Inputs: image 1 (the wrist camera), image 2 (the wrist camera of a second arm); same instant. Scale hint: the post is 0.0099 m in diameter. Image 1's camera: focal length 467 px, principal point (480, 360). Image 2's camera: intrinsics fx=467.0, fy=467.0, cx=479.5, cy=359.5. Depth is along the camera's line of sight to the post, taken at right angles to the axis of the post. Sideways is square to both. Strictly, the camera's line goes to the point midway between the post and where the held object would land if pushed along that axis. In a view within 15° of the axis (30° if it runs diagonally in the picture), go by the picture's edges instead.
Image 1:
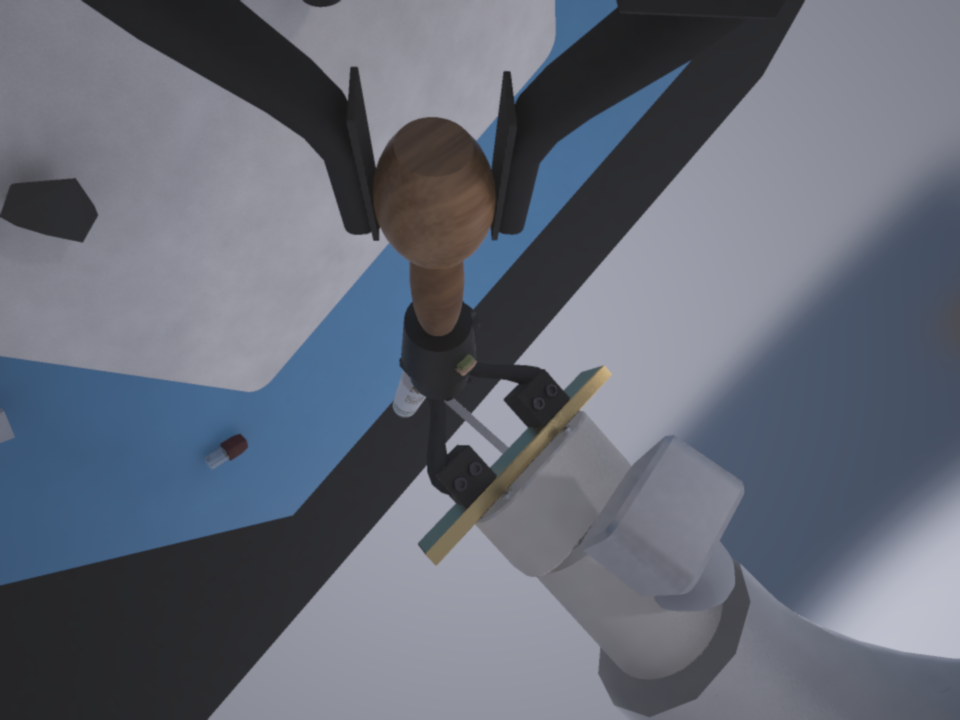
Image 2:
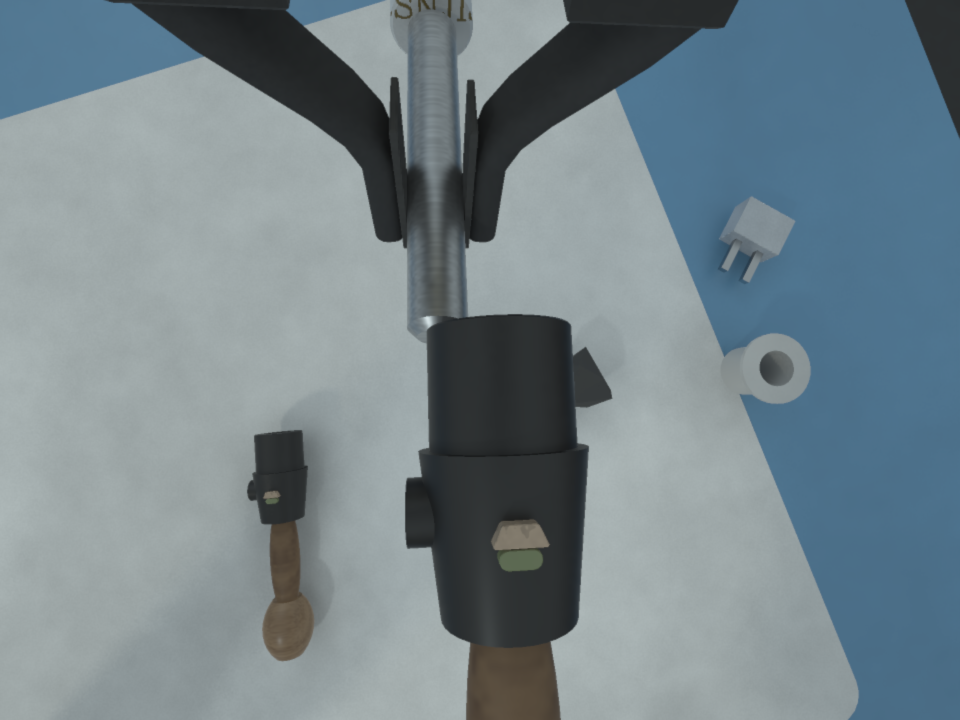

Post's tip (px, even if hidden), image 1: (438, 338)
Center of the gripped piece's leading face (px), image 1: (439, 371)
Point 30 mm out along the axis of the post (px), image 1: (452, 310)
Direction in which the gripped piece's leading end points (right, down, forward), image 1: [-0.07, 0.38, 0.92]
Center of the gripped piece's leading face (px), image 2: (498, 328)
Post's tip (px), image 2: (438, 337)
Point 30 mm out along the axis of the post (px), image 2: (442, 538)
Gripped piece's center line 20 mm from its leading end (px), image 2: (503, 472)
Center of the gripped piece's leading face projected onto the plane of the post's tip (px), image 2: (497, 313)
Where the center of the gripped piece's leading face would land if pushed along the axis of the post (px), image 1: (438, 373)

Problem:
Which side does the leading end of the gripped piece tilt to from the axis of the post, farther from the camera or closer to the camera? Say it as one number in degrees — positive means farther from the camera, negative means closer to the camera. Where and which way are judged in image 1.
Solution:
-4

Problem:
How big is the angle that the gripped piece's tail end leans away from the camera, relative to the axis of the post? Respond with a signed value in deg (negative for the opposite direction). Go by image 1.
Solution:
4

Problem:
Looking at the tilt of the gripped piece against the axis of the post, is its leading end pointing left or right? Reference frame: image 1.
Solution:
Right

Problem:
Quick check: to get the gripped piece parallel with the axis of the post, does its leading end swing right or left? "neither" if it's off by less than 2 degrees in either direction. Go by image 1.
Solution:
Left

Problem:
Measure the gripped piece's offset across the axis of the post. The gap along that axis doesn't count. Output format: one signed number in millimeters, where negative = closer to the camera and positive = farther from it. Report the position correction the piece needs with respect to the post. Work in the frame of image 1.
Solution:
10.8

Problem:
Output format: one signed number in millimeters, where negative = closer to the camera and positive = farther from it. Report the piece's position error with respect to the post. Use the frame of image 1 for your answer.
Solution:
-10.8
